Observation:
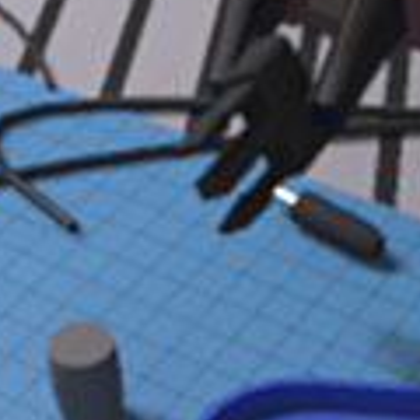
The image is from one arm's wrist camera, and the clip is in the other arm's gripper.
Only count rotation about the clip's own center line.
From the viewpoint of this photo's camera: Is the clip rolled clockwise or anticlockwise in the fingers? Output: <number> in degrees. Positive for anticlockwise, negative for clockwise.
30
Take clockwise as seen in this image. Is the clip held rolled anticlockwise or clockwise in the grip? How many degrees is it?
30° anticlockwise
